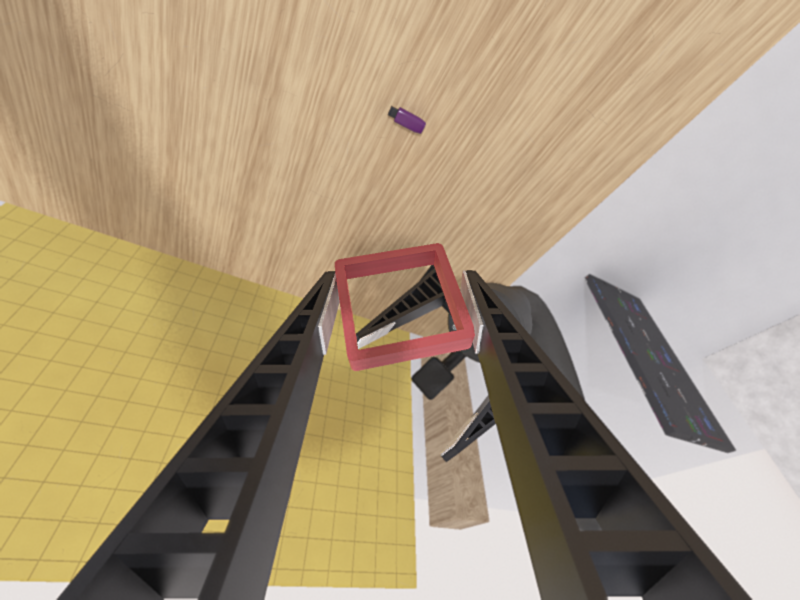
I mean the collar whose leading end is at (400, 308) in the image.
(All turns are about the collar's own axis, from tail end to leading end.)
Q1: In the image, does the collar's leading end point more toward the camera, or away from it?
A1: away

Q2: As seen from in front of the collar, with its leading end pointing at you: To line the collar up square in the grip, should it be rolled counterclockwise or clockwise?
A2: counterclockwise

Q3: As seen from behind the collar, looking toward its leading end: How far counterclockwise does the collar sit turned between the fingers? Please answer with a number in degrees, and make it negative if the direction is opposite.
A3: 12
